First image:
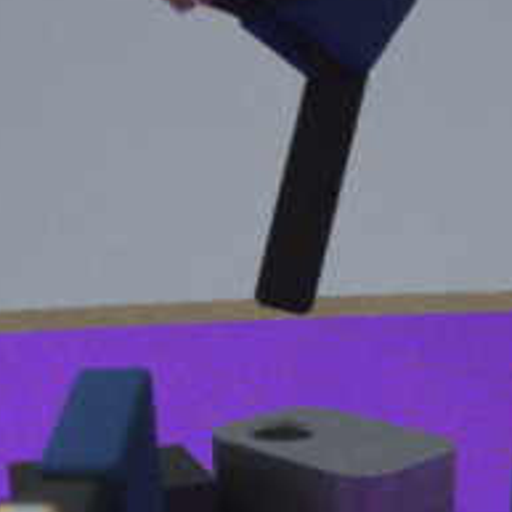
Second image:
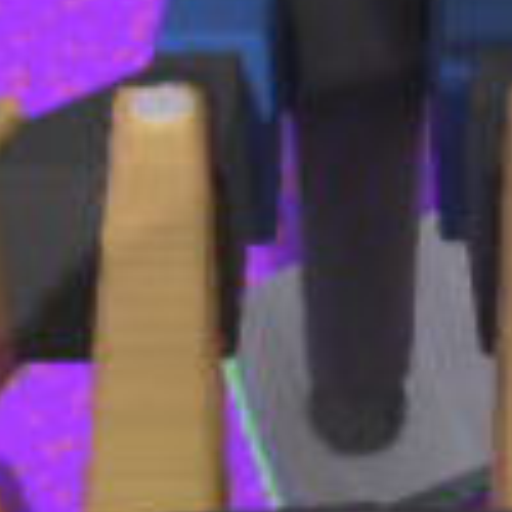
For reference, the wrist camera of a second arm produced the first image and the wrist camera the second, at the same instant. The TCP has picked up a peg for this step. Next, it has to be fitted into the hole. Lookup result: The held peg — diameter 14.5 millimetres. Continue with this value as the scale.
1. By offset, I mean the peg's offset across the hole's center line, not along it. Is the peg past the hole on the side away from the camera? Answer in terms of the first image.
Yes

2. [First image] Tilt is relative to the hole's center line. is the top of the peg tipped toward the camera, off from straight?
no

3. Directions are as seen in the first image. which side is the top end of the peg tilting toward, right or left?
right

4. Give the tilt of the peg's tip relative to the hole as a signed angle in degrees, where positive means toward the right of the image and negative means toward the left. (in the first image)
-13°

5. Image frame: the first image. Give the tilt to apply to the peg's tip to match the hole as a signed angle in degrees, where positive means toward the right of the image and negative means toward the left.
+13°
